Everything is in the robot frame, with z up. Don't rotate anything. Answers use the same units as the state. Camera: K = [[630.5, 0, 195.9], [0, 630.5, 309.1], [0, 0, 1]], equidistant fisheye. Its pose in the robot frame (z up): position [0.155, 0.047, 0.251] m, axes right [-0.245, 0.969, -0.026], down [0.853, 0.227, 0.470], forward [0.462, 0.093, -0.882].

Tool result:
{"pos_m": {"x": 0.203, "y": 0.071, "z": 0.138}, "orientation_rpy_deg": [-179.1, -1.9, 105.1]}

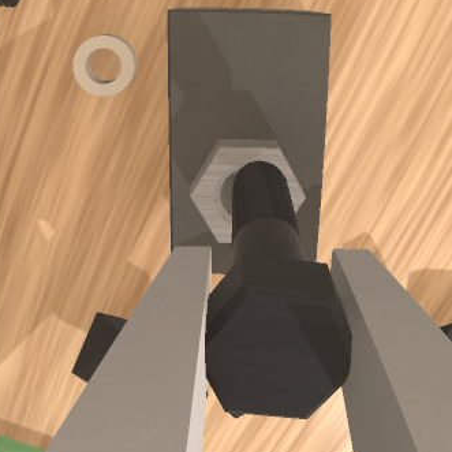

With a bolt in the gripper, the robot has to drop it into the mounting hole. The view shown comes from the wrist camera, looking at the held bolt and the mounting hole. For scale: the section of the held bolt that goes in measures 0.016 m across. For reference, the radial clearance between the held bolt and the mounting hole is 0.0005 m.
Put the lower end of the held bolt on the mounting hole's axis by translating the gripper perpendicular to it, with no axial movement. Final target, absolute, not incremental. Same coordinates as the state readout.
{"x": 0.209, "y": 0.070, "z": 0.138}
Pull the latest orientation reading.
[-179.1, -1.9, 105.1]
